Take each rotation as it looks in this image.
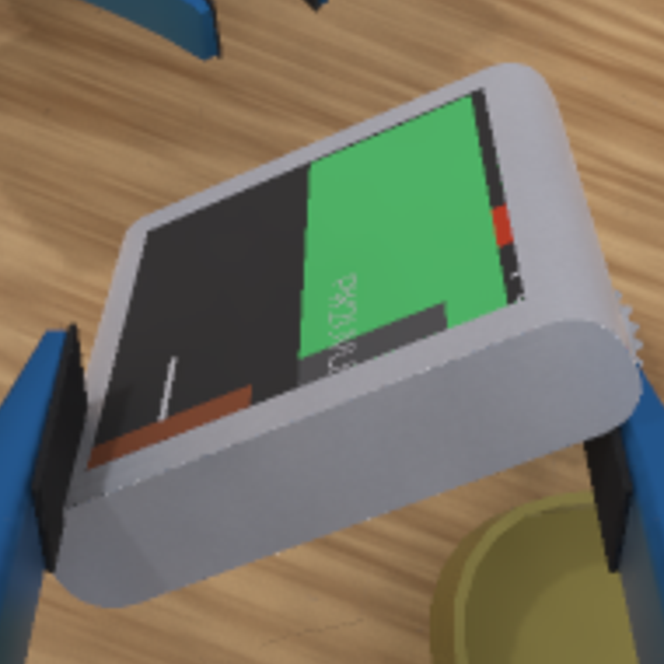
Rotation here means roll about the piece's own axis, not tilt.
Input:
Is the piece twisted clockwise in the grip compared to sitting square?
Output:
no
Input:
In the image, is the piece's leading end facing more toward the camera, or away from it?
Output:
away
